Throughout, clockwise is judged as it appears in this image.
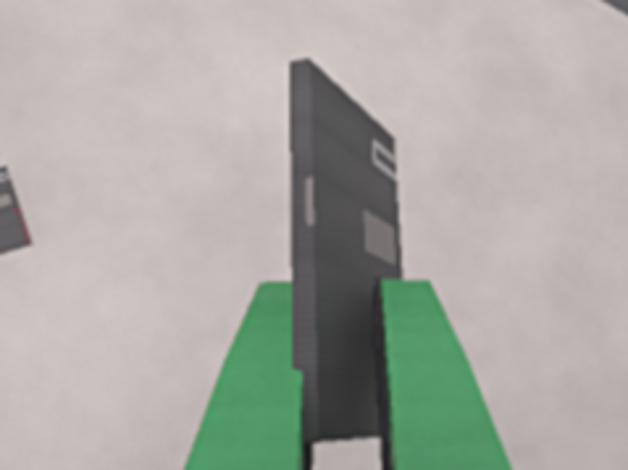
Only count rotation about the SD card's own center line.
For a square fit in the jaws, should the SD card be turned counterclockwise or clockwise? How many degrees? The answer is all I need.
Clockwise, 21.5°
